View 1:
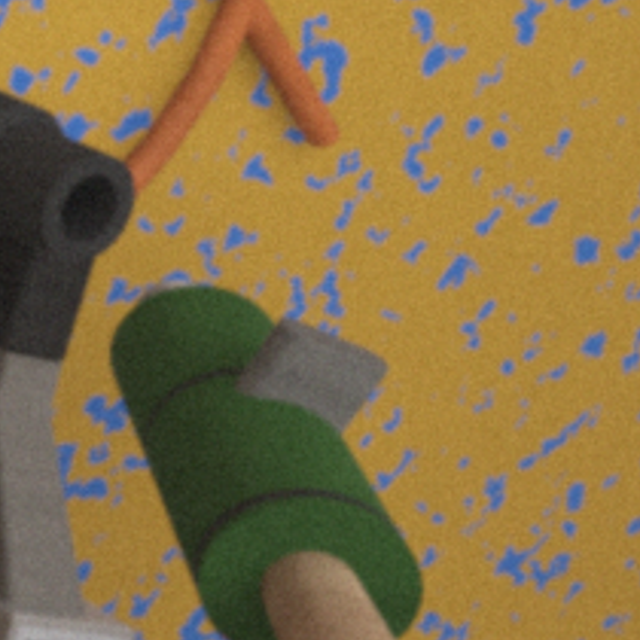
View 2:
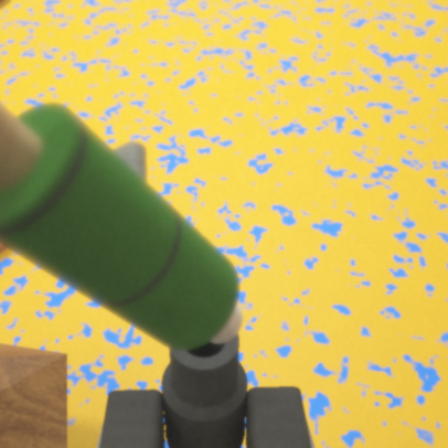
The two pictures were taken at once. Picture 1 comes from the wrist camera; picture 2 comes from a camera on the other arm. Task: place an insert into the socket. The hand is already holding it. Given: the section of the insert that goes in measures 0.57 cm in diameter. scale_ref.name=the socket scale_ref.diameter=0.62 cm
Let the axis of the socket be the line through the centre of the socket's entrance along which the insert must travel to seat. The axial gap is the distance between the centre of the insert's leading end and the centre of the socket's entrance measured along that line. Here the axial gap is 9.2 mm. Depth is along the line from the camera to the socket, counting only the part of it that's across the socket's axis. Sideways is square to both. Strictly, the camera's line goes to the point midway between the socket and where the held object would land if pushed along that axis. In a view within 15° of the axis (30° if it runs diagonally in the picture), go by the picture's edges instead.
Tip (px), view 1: [172, 309]
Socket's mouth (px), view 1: [89, 208]
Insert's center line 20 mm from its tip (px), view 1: [238, 445]
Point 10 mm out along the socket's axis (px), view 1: [182, 253]
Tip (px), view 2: [223, 322]
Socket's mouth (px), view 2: [204, 339]
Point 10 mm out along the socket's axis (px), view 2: [203, 289]
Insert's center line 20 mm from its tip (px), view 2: [128, 249]
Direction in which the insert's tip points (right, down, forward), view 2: [0.49, 0.53, 0.69]
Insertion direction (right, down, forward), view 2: [0.00, 0.81, 0.59]
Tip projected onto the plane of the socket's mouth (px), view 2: [222, 368]
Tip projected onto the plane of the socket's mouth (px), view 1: [88, 264]

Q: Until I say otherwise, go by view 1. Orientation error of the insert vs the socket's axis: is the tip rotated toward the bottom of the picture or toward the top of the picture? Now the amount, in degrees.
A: Up, 18°

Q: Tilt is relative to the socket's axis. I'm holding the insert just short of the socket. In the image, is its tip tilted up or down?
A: Up

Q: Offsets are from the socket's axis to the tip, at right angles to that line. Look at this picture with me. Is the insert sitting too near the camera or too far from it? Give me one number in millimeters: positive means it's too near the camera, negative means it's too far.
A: -3.2 mm

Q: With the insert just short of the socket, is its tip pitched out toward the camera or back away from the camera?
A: Back away from the camera

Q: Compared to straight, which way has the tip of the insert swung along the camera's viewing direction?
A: Away from the camera

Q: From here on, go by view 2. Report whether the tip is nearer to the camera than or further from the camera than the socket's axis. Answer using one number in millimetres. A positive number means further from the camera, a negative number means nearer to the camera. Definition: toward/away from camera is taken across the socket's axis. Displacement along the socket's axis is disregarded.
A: -4.8

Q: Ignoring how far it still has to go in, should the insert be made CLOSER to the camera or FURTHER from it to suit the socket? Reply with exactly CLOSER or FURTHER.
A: FURTHER
